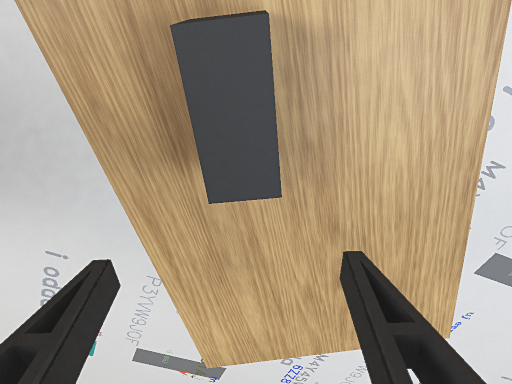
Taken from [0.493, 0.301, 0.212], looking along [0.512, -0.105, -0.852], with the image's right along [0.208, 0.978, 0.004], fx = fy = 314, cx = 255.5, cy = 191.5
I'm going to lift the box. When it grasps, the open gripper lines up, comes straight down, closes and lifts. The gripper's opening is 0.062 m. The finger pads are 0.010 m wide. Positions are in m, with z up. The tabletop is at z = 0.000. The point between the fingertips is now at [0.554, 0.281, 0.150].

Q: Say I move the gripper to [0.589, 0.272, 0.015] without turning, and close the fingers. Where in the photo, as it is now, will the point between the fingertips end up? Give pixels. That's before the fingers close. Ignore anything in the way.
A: [243, 165]

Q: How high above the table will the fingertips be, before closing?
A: 0.015 m

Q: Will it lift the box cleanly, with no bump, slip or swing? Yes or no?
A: Yes
